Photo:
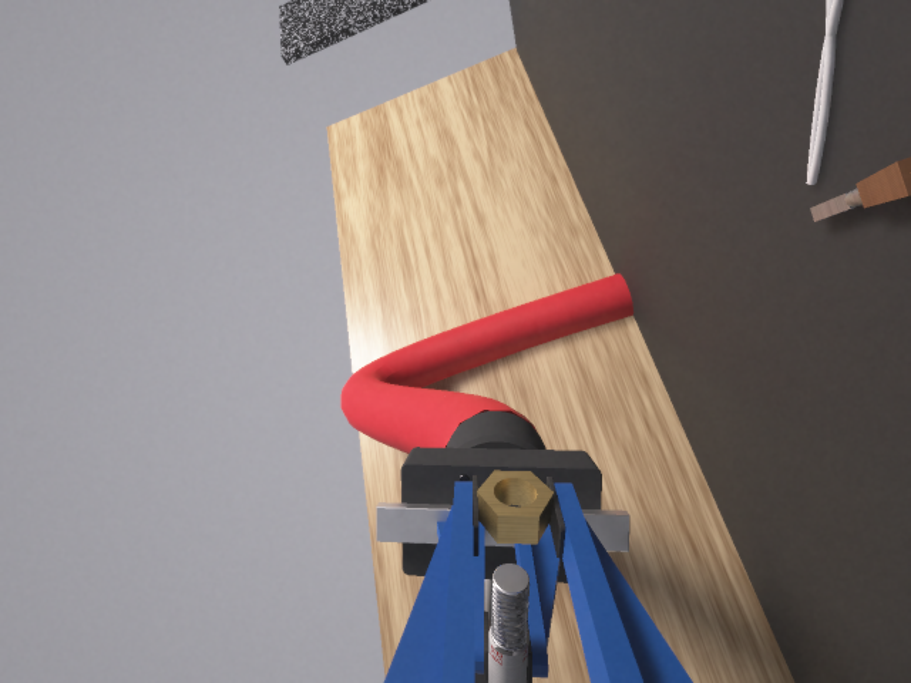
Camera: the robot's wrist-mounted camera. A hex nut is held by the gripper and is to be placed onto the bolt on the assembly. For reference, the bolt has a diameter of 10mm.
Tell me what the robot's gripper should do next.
It's lined up and straight, so slide it straight on.

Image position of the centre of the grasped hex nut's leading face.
(513, 519)

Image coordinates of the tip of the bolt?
(511, 577)

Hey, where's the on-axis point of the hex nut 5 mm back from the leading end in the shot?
(514, 503)

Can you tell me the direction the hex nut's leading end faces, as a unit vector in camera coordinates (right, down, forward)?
[0.02, 0.93, 0.38]

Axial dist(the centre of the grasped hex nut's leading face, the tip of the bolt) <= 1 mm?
no

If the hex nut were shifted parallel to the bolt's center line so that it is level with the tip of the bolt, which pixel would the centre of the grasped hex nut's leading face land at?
(511, 577)
